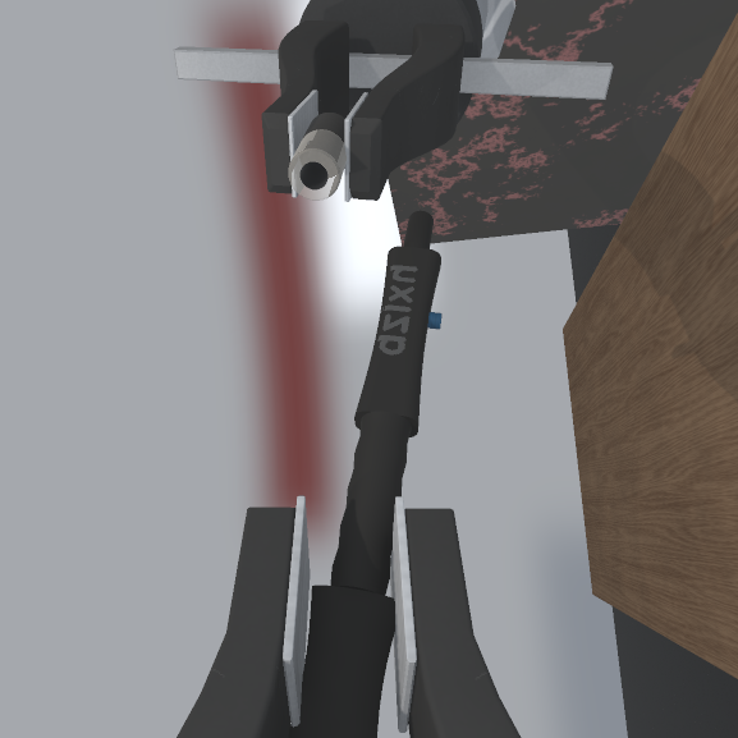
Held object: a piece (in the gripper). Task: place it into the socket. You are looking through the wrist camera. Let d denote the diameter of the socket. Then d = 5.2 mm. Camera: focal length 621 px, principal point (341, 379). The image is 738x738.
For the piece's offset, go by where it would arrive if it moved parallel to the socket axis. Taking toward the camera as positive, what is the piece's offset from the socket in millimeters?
-3 mm
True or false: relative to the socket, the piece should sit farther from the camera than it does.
False
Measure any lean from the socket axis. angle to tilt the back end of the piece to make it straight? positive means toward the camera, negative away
+18°
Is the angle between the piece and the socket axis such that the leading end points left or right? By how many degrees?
Right, 1°
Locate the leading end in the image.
(421, 220)
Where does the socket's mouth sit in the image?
(314, 176)
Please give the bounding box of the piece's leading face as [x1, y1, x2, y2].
[408, 210, 433, 229]
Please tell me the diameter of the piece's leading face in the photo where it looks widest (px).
25 px
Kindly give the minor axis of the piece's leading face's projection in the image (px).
19 px
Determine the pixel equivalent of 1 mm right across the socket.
5.3
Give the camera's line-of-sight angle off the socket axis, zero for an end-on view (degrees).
22°
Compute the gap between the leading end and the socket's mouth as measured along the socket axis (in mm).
3 mm
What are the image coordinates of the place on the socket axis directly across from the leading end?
(311, 181)
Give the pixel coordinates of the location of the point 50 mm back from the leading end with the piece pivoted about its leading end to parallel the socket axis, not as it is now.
(414, 386)
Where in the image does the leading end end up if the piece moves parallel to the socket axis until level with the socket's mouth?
(421, 214)
